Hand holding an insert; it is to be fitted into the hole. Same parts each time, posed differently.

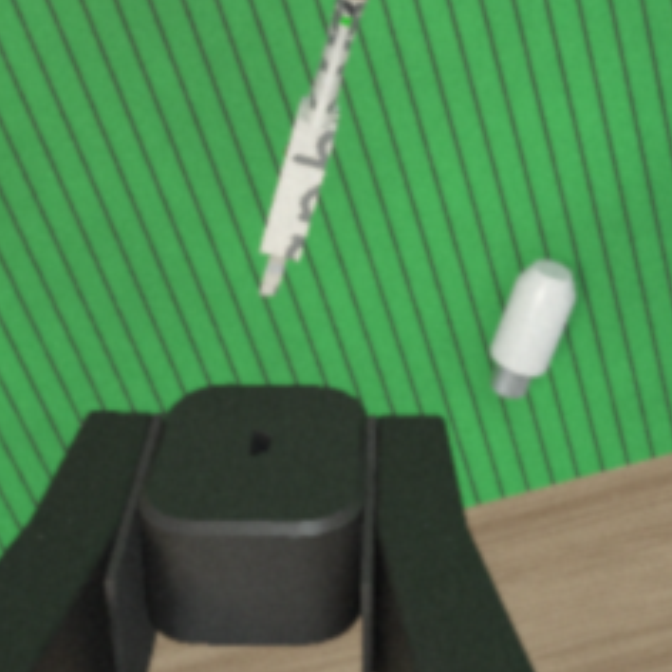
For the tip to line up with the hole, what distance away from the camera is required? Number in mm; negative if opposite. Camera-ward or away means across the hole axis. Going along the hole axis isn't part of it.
5
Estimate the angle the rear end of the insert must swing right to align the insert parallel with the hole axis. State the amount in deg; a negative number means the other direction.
-15
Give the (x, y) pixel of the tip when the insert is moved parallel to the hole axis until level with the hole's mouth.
x=274, y=465

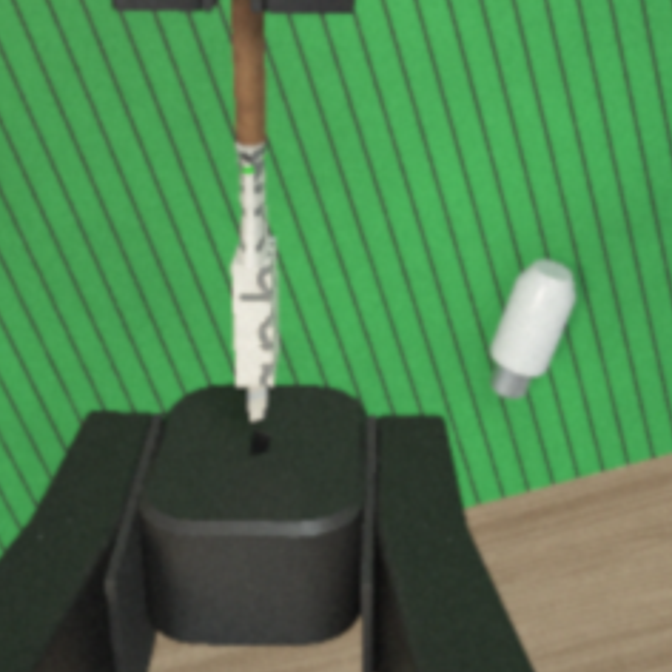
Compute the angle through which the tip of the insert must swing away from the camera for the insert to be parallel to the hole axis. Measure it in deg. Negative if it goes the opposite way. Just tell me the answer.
0
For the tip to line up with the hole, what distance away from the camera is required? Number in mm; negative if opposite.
0
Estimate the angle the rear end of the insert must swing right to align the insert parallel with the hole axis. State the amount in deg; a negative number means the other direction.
0
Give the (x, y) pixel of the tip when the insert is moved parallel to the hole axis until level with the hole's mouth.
x=260, y=443

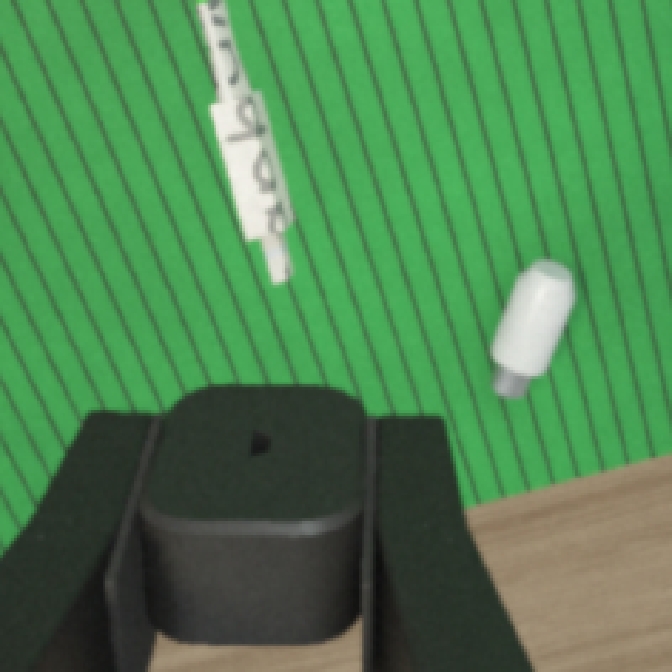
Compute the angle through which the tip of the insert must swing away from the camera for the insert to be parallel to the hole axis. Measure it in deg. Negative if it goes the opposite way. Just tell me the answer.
15
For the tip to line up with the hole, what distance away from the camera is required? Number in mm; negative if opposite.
2
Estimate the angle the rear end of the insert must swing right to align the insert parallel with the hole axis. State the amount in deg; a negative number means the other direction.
14
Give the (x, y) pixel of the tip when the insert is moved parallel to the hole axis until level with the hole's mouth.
x=288, y=449
